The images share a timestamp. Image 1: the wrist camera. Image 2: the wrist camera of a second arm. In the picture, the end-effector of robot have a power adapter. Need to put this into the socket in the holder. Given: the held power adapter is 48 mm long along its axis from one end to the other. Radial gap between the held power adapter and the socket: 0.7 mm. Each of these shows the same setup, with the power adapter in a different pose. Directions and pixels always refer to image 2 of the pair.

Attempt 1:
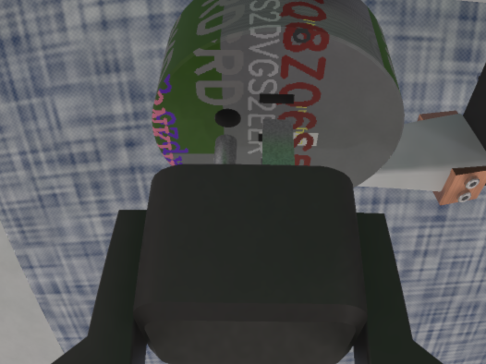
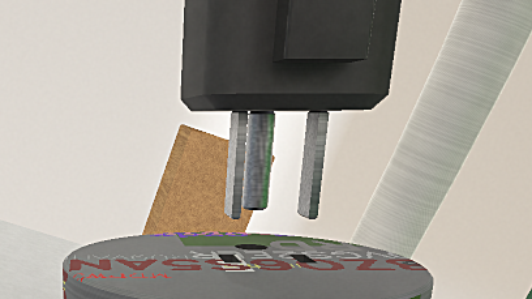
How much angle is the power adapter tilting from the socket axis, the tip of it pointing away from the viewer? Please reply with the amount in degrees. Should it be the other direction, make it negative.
0
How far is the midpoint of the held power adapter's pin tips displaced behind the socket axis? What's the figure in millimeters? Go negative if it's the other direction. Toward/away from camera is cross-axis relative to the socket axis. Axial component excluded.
0.0
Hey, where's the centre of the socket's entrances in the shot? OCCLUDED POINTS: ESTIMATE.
[258, 252]
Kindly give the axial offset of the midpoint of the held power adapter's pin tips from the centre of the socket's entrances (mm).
7.1 mm

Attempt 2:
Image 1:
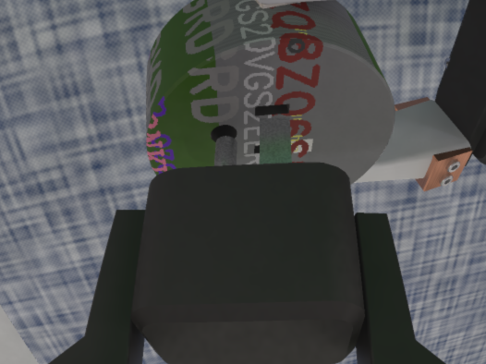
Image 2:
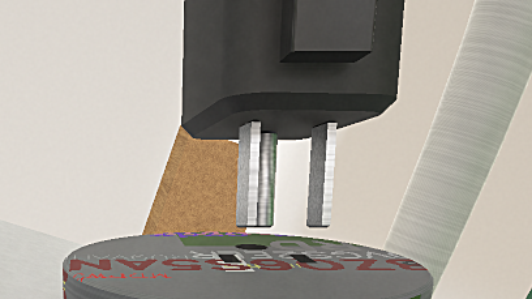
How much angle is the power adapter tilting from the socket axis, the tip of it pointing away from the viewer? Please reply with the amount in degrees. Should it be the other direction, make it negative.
-9
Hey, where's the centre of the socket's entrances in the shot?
[258, 252]
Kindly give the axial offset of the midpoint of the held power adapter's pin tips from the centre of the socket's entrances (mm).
4.6 mm

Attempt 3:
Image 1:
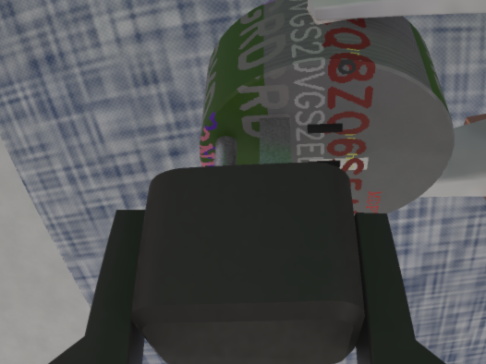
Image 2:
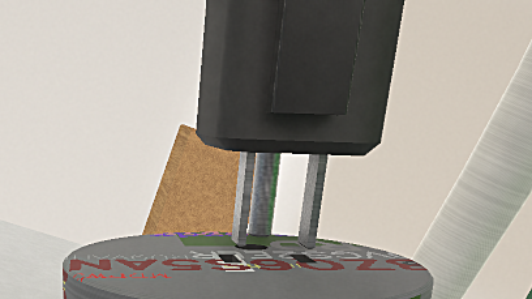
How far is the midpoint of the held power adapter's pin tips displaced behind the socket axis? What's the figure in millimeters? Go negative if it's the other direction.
+11.5
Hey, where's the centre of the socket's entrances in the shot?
[258, 252]
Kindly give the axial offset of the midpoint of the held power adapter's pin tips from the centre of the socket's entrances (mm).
0.4 mm

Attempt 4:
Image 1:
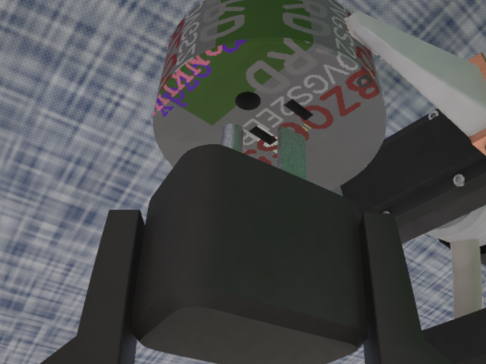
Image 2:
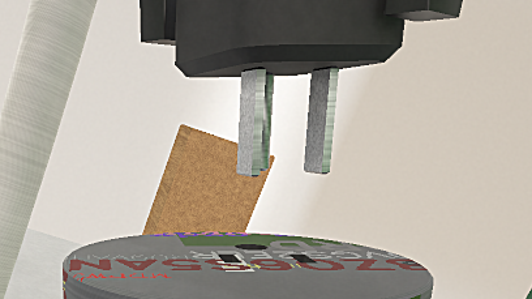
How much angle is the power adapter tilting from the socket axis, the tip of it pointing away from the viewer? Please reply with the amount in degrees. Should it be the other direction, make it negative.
0
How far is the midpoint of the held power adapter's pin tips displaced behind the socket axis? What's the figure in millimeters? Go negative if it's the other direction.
+5.2
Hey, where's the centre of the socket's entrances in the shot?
[258, 252]
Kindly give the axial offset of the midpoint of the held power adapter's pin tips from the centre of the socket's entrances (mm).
13.6 mm
